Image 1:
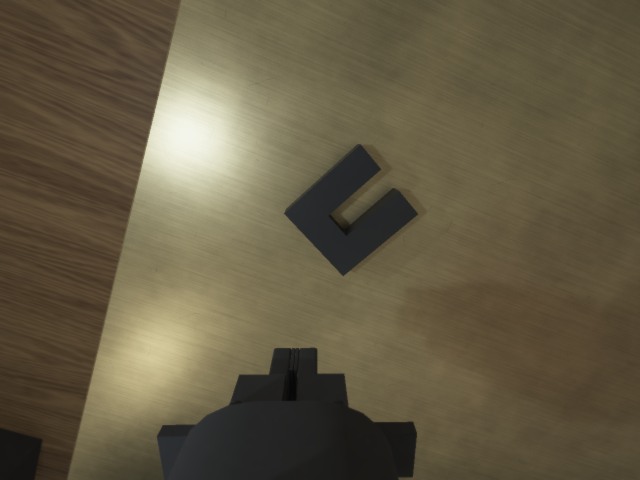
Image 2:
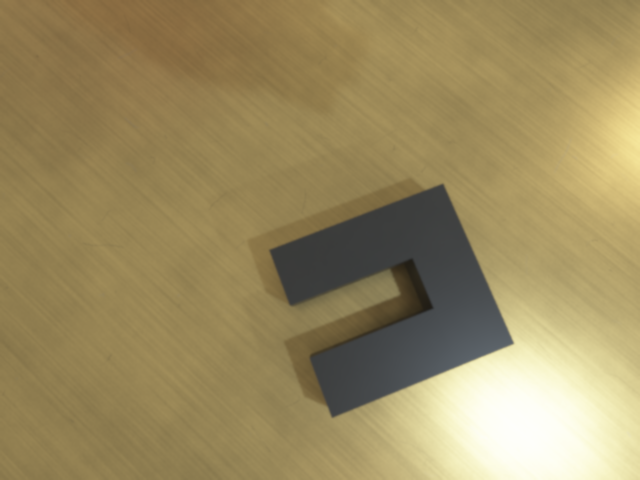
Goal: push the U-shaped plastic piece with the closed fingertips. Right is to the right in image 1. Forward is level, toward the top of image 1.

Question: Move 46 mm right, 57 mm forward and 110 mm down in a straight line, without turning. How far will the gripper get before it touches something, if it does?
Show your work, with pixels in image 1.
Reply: Path of the gripper's tip: (295, 367) to (363, 210)
Height above the table: 159 mm to 50 mm
Nothing is in the way.
Answer: All the way
